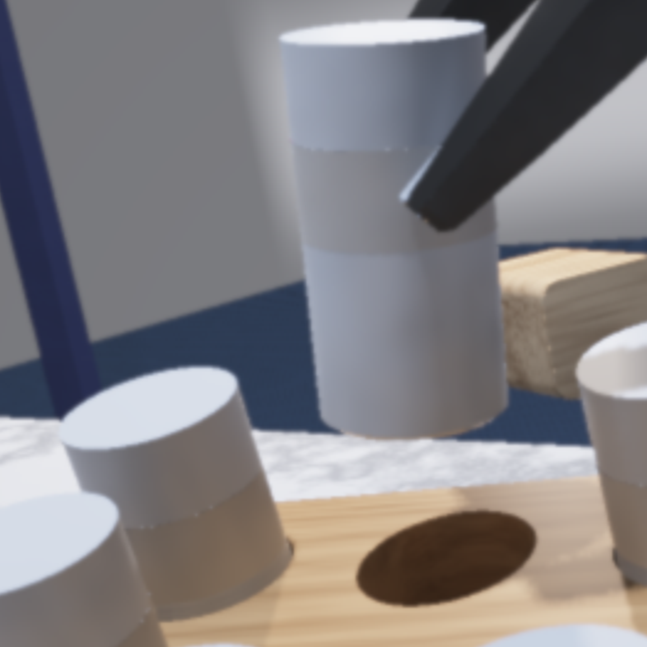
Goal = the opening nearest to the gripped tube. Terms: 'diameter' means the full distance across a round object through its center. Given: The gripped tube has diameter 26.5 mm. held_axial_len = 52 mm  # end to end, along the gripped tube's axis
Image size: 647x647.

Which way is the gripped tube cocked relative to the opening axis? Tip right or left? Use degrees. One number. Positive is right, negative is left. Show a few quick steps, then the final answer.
Tip at (415, 412)
50 mm back along its center line: (384, 49)
If it were straight, that would be at (321, 63)
The difference has a component of 65.1 px right
At about 7.76 px/mm, that's 65.1 / 7.76 = 8.4 mm
Its rear end leans asin(8.4 / 50) = 10° that way, so its tip points left
=> -10

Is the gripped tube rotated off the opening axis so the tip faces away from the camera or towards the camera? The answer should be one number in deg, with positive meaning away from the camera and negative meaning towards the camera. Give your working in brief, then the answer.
If it were straight, the gripped tube would be seen about 67° from end-on
It's seen about 72° from end-on
Its rear end leans 72 - 67 = 5° away from the camera, so its tip points towards the camera
=> -5

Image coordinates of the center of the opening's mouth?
(446, 556)

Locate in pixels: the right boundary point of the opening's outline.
(535, 532)

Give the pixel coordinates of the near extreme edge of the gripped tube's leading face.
(424, 439)

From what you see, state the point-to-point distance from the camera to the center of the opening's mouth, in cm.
24.4 cm

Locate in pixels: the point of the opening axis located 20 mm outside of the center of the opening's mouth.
(413, 436)

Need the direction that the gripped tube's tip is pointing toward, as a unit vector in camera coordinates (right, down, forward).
[0.04, 0.93, 0.37]

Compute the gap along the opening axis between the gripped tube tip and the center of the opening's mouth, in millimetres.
23.5 mm

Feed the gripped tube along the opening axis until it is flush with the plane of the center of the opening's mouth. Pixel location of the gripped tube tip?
(453, 554)
